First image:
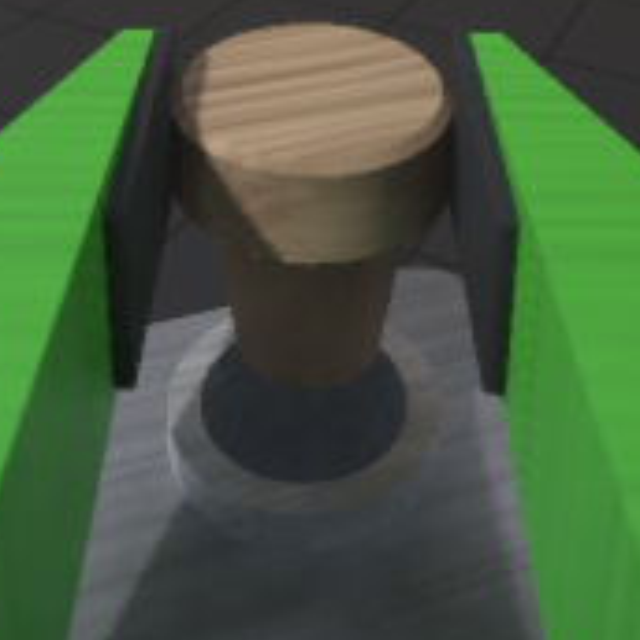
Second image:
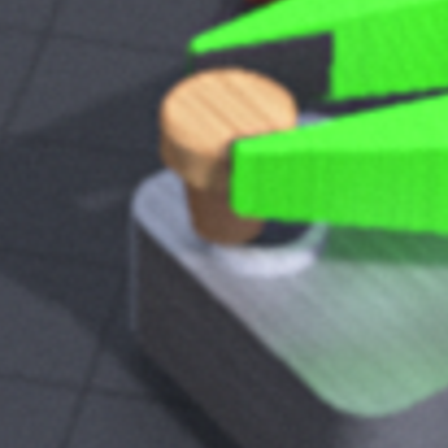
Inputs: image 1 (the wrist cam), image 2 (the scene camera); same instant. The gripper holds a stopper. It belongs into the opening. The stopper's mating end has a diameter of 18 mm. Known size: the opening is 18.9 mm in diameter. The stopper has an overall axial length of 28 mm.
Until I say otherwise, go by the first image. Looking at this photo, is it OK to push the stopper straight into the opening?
Not yet. Shift the stopper 7.6 mm nearer to the camera. Then slide it straight in.
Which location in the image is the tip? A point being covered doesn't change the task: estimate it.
(308, 334)
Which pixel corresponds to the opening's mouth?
(303, 395)
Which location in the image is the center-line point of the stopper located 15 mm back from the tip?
(310, 204)
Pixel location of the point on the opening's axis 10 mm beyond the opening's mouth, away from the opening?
(304, 306)
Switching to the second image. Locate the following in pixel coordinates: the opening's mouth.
(265, 216)
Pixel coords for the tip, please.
(226, 221)
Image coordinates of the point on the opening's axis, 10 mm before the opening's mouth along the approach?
(266, 177)
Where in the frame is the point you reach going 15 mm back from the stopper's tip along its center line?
(227, 161)
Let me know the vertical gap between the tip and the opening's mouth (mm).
0.2 mm
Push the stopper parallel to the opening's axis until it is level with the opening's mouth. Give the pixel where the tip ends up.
(226, 222)
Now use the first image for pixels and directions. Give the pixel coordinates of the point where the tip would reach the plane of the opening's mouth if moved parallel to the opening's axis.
(308, 335)
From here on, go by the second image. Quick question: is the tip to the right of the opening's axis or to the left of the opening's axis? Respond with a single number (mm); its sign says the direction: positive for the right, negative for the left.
-7.4
